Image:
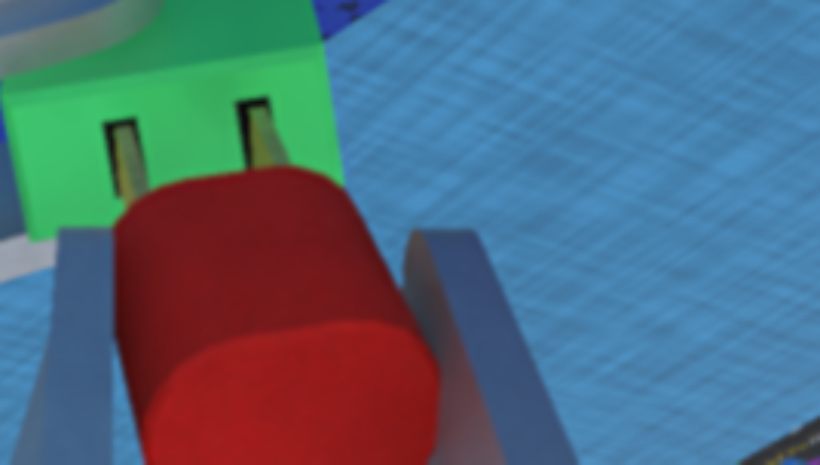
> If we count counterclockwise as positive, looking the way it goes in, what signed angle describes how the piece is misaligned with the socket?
-6°
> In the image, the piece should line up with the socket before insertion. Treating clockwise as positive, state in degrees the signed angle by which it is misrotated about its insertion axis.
+6°
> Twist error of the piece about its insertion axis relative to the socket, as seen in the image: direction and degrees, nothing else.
clockwise 6°
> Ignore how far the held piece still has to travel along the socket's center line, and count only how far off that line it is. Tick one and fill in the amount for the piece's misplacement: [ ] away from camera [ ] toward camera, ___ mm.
Toward camera, 1.9 mm
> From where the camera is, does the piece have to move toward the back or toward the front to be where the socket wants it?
back
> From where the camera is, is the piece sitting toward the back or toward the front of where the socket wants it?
front
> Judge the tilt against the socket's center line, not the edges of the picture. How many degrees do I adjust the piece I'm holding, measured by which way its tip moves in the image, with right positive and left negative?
8°
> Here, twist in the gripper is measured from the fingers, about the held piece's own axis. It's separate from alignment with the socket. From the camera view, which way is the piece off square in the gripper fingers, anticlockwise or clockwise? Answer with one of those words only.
anticlockwise
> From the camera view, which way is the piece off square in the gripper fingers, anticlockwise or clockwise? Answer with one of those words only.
anticlockwise
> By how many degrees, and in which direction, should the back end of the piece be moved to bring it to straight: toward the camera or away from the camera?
2°, toward the camera
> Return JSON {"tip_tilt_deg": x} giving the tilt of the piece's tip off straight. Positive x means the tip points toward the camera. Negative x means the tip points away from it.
{"tip_tilt_deg": 2}
